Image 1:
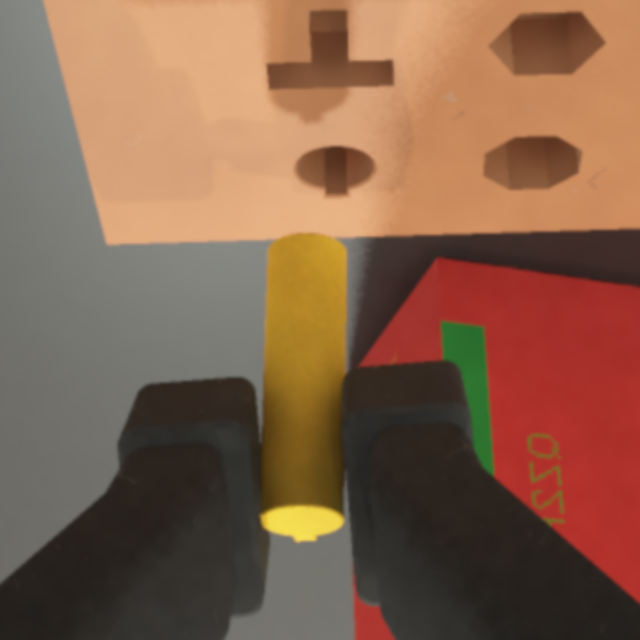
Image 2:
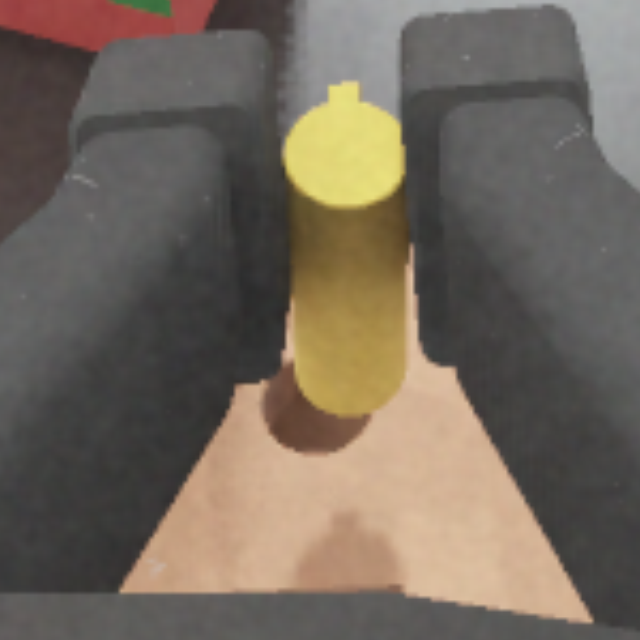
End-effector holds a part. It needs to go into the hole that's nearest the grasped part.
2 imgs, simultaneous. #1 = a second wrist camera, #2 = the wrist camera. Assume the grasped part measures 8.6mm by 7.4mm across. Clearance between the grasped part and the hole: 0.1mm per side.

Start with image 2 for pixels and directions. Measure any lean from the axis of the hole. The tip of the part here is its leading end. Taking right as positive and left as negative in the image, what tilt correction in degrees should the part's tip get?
2°

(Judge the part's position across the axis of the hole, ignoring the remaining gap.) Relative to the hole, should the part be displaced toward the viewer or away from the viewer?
Away from the viewer

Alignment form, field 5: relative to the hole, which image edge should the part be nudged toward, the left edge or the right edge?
Left edge
